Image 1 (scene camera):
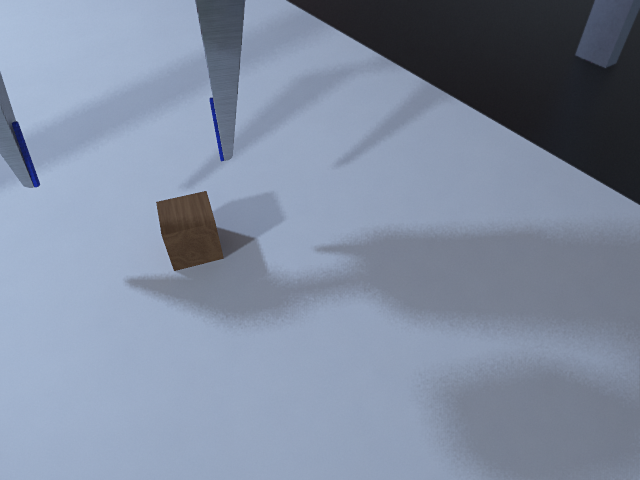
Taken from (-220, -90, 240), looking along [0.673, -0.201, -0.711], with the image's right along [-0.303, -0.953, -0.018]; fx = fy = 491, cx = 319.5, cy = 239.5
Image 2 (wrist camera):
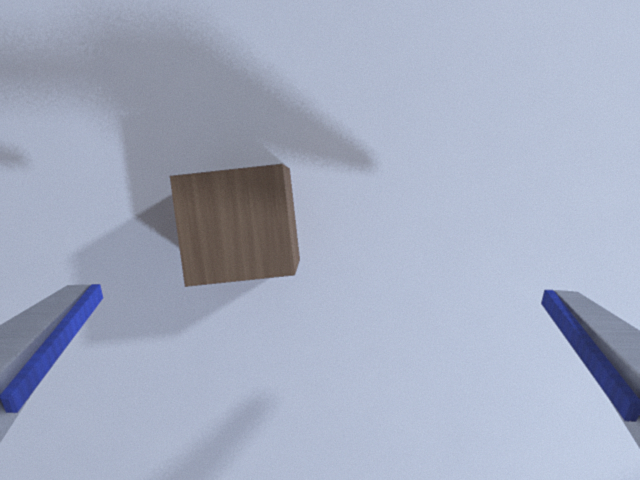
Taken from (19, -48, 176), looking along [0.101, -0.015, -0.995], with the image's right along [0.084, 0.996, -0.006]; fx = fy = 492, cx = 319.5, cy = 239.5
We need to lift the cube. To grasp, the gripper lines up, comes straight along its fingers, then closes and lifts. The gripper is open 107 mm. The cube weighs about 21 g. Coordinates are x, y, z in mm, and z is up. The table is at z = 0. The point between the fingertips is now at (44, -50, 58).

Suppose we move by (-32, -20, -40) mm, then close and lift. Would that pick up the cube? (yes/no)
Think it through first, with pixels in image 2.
Open fingertips: (83, 171) and (418, 175)
Their height above the table: 17 mm
Way in: clear.
The fingers overlap it by 17 mm from their tips.
Width at the pads: 32 mm
Once gripped, the pads press on it head-on.
Weight: about 21 g
Center of mass: (242, 222)
The pads can hold that.
Answer: yes
